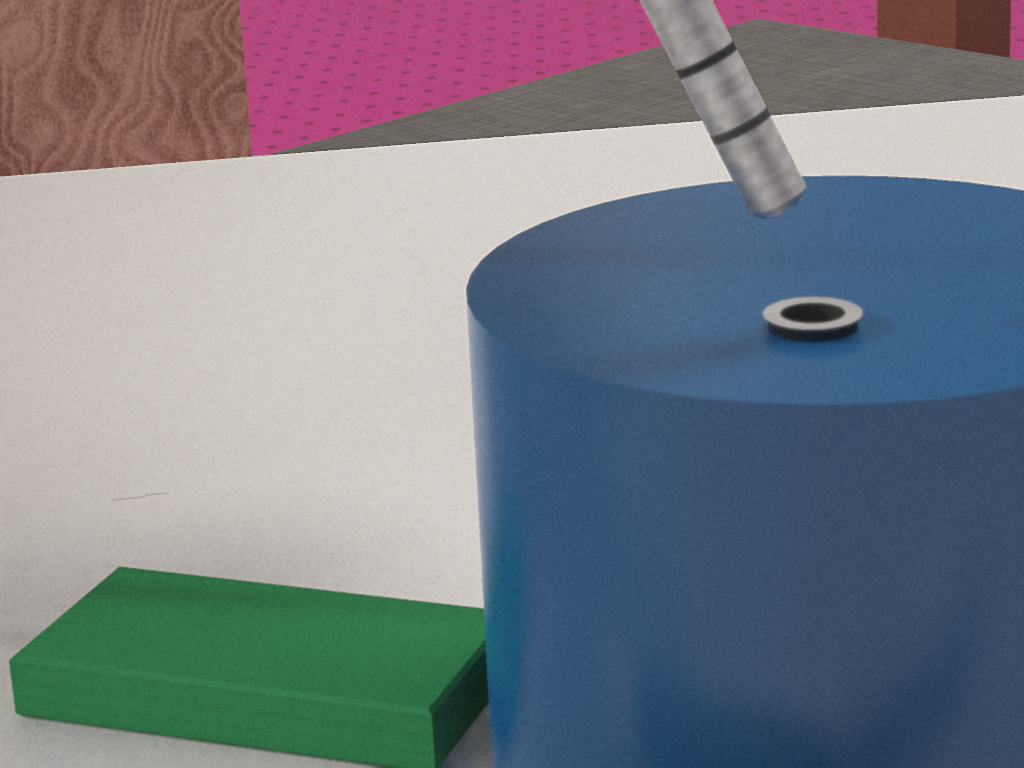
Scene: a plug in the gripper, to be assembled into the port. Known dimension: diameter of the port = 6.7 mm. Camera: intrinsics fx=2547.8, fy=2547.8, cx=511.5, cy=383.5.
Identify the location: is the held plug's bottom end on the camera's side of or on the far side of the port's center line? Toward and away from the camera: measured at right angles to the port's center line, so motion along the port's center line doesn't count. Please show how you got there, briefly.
Lower end at (782, 208), port at (812, 313)
Gap along the axis ≈ 10.9 mm
Pushed straight in, it lands at (783, 310)
Its miss has a component of 3.3 px away from the camera
Scale that way ≈ 3.16 px/mm
Offset = 3.3 / 3.16 = 1.0 mm
Answer: Far side
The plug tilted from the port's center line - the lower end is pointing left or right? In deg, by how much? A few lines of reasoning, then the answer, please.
Lower end at (782, 208)
20 mm back along its center line: (692, 32)
If it were straight, that would be at (780, 13)
The difference has a component of 88.6 px left
At about 10.13 px/mm, that's 88.6 / 10.13 = 8.7 mm
Its back end leans asin(8.7 / 20) = 26° that way, so its lower end points right
Answer: Right, 26 degrees
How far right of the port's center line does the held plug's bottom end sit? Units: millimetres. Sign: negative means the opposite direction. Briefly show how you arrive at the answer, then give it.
Lower end at (782, 208), port at (812, 313)
Gap along the axis ≈ 10.9 mm
Pushed straight in, it lands at (783, 310)
Its miss has a component of 29.3 px left
Scale that way ≈ 9.82 px/mm
Offset = 29.3 / 9.82 = 3.0 mm
Answer: -3.0
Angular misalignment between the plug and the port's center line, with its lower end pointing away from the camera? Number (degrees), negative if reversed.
-5
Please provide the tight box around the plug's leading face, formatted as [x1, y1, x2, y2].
[762, 197, 802, 218]
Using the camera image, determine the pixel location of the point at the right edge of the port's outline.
(845, 312)
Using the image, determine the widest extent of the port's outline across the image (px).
66 px
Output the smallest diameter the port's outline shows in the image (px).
21 px
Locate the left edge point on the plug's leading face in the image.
(762, 217)
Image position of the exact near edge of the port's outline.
(812, 324)
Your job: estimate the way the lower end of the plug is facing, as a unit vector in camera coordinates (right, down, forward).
[0.47, 0.86, 0.19]
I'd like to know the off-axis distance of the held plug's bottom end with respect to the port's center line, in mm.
3.2 mm
